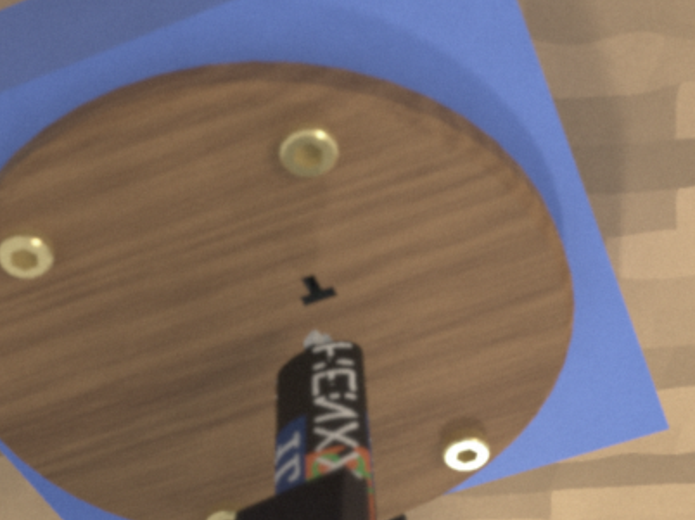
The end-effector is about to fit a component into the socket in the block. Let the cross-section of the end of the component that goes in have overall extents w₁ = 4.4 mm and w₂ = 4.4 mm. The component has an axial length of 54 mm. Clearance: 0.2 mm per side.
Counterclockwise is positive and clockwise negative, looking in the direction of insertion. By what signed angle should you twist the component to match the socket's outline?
-11°

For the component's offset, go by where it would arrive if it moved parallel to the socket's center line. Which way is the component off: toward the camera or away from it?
Away from the camera, 3.7 mm.

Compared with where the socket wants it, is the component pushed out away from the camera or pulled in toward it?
Pushed out
